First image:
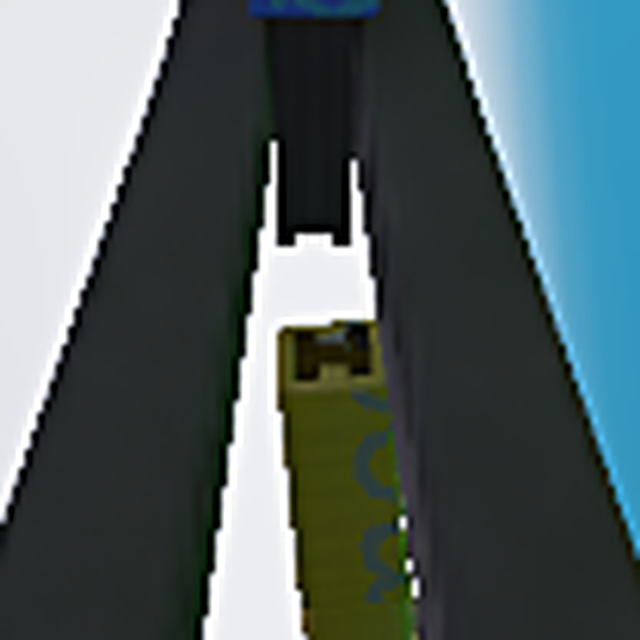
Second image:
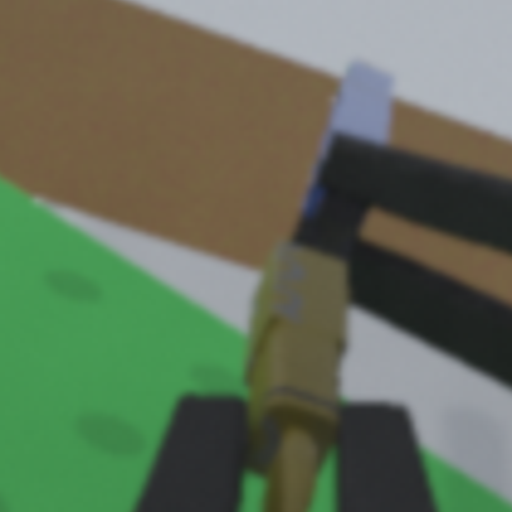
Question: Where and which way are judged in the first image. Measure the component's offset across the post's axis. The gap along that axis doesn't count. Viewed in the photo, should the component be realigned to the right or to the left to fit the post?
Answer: Left
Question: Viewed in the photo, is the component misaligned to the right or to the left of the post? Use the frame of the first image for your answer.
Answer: Right
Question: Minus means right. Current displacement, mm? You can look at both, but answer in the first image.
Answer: -1.9 mm
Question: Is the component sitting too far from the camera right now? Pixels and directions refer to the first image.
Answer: Yes
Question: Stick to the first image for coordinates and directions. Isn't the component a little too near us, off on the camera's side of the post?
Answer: No
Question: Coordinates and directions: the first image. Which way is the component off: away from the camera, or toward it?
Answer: away
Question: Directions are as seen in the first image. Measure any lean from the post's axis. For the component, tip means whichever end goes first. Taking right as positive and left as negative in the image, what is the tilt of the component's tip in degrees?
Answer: -5°
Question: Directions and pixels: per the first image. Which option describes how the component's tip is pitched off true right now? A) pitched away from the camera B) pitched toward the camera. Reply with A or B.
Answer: A
